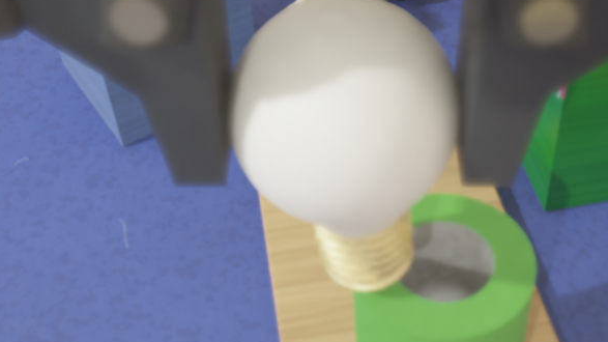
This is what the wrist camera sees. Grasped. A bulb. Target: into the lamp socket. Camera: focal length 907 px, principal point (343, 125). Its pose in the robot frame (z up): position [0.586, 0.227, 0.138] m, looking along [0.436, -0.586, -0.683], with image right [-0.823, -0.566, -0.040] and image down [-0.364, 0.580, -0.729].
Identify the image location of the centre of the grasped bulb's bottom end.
(367, 252)
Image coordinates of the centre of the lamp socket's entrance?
(442, 260)
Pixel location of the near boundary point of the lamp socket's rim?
(444, 302)
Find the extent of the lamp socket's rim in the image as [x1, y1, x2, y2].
[391, 221, 494, 302]
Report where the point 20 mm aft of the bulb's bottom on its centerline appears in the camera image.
(350, 151)
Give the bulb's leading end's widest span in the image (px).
90
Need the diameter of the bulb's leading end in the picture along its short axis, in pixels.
75
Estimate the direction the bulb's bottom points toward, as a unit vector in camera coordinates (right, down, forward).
[0.11, 0.67, 0.73]
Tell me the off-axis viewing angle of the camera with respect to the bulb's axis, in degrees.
35
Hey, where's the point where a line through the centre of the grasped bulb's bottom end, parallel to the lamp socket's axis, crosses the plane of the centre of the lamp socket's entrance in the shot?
(367, 268)
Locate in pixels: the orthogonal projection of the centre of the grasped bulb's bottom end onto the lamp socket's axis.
(443, 244)
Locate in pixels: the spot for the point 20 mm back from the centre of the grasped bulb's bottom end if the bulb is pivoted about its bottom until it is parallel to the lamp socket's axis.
(363, 140)
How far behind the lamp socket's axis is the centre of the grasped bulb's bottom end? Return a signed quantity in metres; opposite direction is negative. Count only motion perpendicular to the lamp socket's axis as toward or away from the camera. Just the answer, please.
-0.0016
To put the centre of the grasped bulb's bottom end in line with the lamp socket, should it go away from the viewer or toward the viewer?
away
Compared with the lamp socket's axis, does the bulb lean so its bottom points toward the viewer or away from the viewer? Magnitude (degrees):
5° away
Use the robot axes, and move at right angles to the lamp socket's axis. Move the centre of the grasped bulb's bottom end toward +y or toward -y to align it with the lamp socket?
-y
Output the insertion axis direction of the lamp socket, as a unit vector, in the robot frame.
[0.00, 0.00, -1.00]
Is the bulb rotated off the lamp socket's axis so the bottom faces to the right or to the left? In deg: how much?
4° right
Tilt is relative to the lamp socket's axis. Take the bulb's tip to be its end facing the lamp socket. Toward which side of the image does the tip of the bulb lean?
Right
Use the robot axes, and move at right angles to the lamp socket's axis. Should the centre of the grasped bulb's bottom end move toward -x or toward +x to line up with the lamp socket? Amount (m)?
0.0075 m -x
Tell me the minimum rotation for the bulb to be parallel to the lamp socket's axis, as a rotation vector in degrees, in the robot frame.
[6, -1, 0]
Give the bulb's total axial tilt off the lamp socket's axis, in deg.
6
